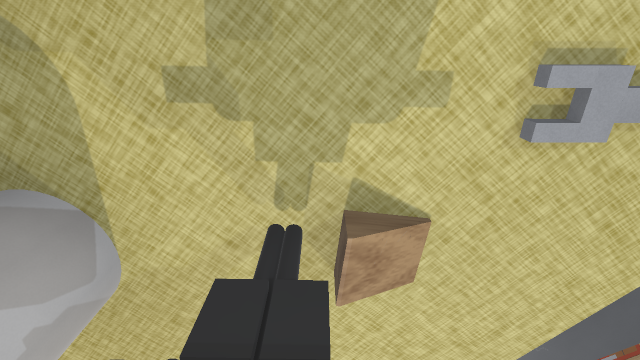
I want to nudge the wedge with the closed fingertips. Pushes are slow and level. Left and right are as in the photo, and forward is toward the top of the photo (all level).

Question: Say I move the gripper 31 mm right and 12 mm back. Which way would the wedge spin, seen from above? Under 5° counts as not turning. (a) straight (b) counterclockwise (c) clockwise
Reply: a

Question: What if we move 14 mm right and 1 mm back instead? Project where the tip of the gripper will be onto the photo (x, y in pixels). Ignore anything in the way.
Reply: (314, 233)

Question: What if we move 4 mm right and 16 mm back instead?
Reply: (294, 260)

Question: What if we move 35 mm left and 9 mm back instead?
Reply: (212, 247)

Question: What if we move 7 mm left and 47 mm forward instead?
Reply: (261, 134)

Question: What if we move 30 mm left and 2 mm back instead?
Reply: (221, 236)

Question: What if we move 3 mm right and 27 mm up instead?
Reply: (284, 271)
